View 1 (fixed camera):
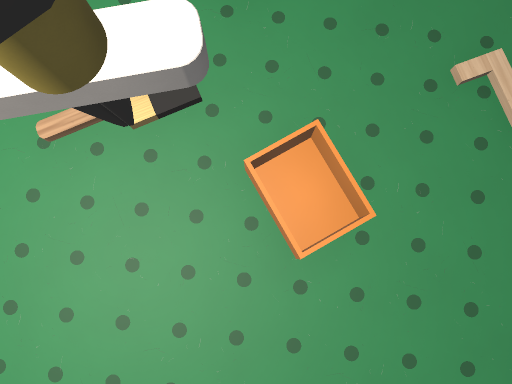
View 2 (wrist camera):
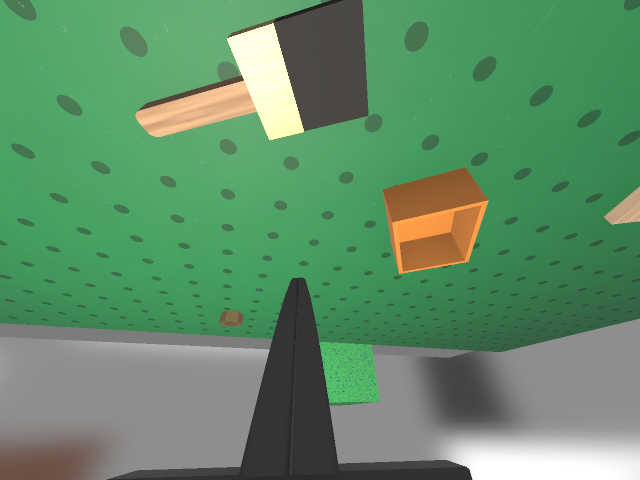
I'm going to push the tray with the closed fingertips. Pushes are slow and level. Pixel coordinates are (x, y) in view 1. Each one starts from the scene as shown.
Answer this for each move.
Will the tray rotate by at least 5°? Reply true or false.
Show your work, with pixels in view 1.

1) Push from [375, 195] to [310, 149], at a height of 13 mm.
Center of mass: [306, 192]
Looking along the push, its line passes 35 mm right of the center of mass.
Pushing on the right turns it counterclockwise.
Answer: true

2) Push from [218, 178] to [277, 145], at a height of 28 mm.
Center of mass: [306, 192]
Looking along the push, its line passes 47 mm left of the center of mass.
Pushing on the left turns it clockwise.
Answer: true

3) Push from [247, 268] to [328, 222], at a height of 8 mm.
Center of mass: [306, 192]
Looking along the push, its line passes 33 mm right of the center of mass.
Pushing on the right turns it counterclockwise.
Answer: true

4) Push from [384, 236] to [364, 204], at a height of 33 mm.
Center of mass: [306, 192]
Looking along the push, its line passes 35 mm right of the center of mass.
Pushing on the right turns it counterclockwise.
Answer: true

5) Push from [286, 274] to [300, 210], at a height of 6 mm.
Center of mass: [306, 192]
The line of the push goes through the center of mass.
The fingertip meets that side 47° from head-on, so it slides along it, and the force ends up right of the center of mass.
That turns it counterclockwise.
Answer: true

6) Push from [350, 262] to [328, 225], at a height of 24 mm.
Center of mass: [306, 192]
Looking along the push, its line passes 1 mm right of the center of mass.
That leaves almost no lever to turn it.
Answer: false

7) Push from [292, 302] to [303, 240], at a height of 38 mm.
Center of mass: [306, 192]
Looking along the push, its line passes 3 mm right of the center of mass.
That leaves almost no lever to turn it.
Answer: false

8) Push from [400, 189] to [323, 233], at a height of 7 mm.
Center of mass: [306, 192]
Looking along the push, its line passes 40 mm left of the center of mass.
Pushing on the left turns it clockwise.
Answer: true
